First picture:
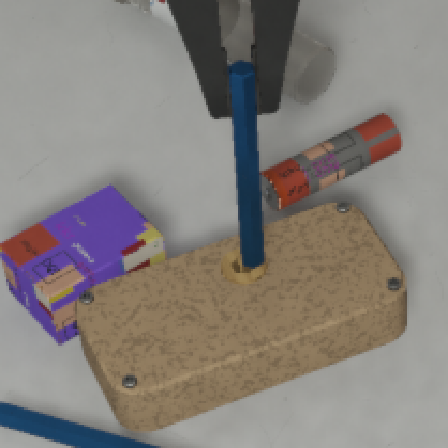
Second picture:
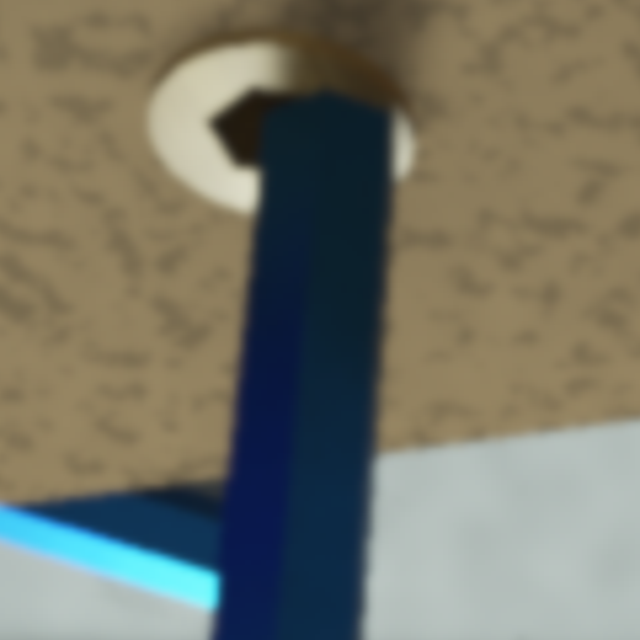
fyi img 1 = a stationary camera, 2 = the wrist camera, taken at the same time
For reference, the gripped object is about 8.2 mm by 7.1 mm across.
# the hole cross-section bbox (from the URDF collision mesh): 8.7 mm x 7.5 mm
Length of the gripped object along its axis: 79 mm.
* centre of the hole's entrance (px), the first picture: (243, 264)

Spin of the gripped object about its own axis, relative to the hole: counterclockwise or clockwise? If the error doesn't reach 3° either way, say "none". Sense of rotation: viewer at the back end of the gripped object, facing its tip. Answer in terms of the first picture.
clockwise

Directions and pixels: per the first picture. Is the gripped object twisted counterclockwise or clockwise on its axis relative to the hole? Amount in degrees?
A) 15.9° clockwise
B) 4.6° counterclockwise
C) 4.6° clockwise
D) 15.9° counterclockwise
A
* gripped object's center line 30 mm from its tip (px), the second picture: (292, 587)

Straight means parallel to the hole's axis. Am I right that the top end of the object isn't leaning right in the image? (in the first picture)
No
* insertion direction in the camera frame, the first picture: [0.03, 0.64, 0.77]
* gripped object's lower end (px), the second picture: (332, 130)
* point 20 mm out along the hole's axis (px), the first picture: (238, 220)
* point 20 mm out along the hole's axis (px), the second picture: (237, 428)

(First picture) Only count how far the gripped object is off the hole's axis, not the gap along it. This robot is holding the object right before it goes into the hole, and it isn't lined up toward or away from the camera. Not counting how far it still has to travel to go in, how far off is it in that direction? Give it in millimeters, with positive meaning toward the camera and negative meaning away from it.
-1 mm

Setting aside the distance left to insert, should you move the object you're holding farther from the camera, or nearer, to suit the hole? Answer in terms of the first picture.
Nearer

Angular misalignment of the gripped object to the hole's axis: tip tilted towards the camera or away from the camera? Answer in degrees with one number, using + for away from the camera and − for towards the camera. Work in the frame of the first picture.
-0.6
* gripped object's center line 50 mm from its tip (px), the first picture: (245, 143)
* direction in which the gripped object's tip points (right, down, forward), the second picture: [0.00, -0.79, 0.61]
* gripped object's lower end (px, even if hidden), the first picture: (252, 260)
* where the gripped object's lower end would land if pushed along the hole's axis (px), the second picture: (332, 126)
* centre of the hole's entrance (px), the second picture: (280, 134)
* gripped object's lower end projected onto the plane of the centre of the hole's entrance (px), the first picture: (252, 261)

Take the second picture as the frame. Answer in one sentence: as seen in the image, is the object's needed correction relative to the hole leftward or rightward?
Its needed correction is leftward.

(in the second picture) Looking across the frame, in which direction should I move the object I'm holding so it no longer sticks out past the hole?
To the left.

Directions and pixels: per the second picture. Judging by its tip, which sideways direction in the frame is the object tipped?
Left
